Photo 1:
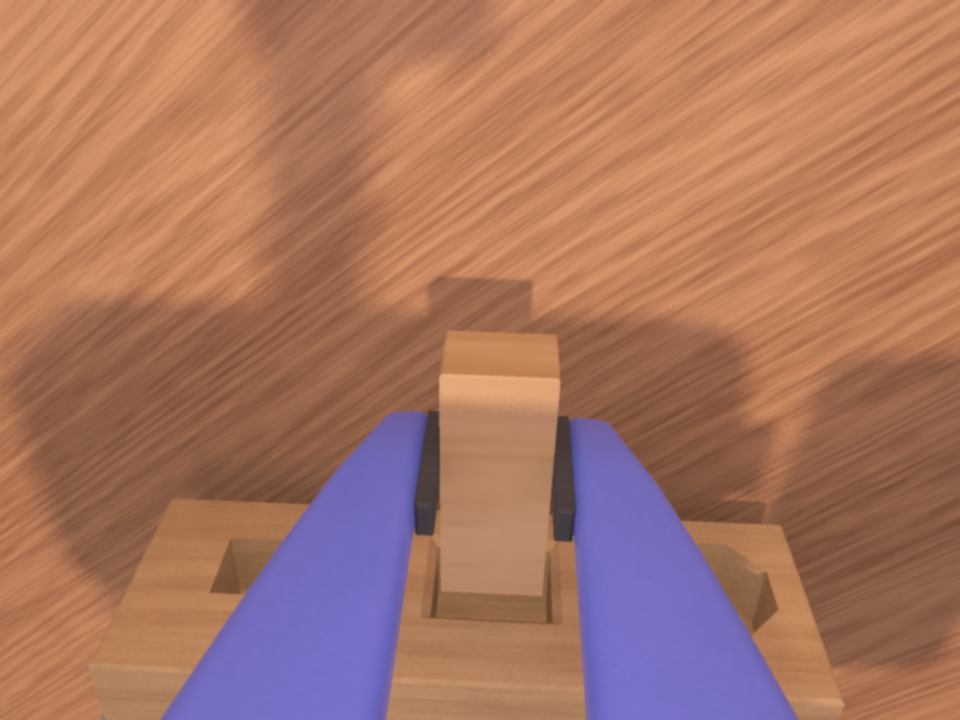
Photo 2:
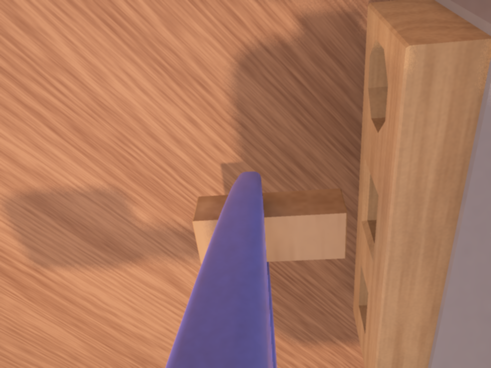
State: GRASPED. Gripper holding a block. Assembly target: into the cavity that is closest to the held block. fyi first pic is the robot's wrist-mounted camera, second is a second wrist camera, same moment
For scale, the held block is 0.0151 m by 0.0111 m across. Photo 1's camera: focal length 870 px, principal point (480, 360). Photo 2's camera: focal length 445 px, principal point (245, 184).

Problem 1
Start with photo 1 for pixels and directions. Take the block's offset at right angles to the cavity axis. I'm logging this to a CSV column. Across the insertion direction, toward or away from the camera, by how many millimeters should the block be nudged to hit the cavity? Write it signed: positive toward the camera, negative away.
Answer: -5.0
